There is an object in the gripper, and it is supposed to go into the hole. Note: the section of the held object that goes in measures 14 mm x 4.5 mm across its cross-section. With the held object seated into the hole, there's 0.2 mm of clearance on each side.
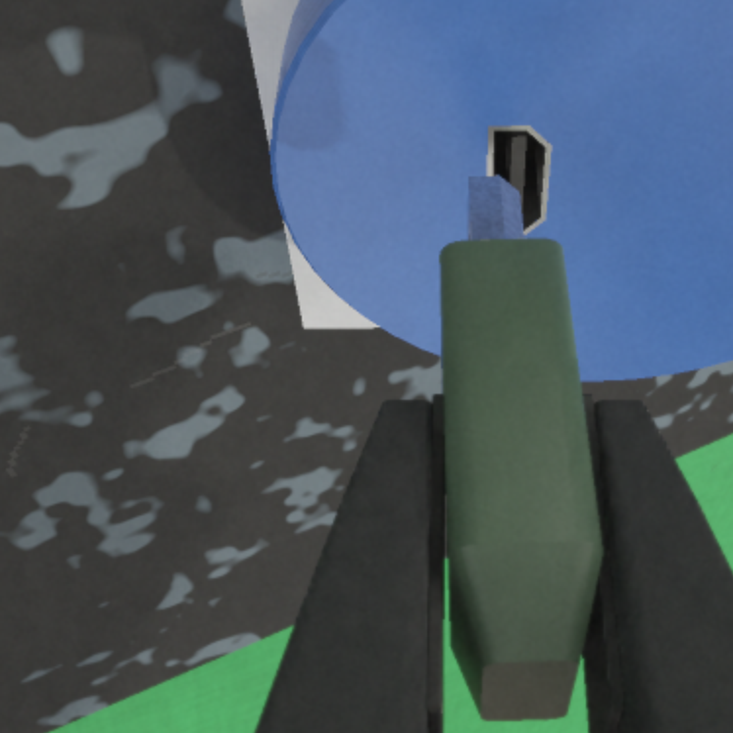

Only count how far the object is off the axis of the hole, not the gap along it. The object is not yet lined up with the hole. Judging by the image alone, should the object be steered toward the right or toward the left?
Toward the right
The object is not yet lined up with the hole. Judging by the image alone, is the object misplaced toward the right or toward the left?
Toward the left
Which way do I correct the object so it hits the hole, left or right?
right
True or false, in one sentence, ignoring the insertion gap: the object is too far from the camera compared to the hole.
False, it is not too far from the camera.
